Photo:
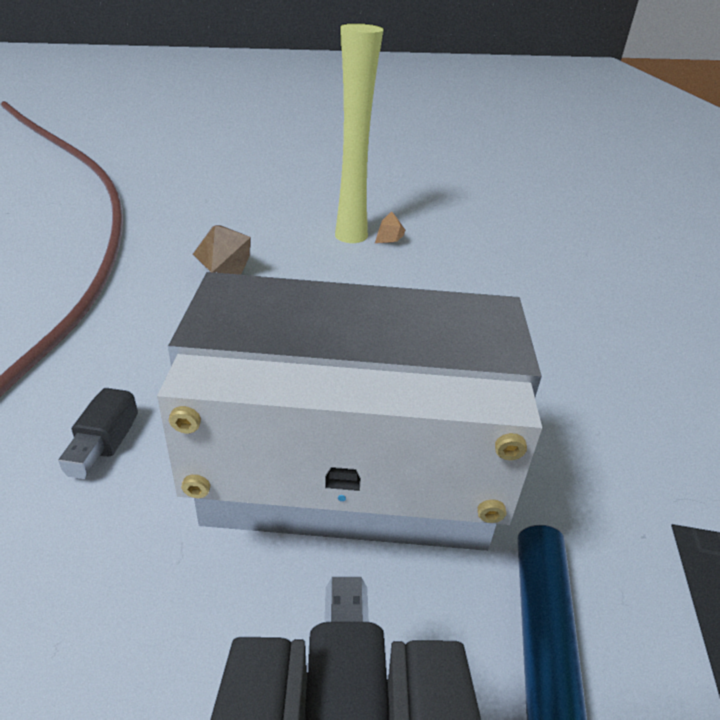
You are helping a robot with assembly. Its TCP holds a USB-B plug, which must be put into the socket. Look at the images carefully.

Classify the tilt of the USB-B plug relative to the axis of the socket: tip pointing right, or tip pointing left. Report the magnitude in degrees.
Left, 4°
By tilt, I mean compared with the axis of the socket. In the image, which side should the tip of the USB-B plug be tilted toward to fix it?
Right
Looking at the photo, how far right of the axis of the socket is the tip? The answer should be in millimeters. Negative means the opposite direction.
+3
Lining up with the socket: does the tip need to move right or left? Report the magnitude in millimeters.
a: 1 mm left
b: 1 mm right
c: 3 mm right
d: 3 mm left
d
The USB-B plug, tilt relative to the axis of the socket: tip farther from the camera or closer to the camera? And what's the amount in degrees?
Farther, 10°
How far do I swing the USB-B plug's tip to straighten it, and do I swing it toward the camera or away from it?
10°, toward the camera
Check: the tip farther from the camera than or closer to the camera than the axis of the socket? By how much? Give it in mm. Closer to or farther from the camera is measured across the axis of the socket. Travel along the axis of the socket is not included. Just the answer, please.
Closer, 2 mm
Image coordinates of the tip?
(346, 588)
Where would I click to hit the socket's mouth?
(343, 479)
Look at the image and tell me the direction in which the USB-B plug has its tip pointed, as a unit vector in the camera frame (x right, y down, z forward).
[-0.02, -0.48, 0.88]
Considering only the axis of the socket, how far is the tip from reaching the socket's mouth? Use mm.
29 mm
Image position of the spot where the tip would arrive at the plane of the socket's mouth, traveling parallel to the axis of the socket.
(356, 475)
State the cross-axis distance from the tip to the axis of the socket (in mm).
3 mm
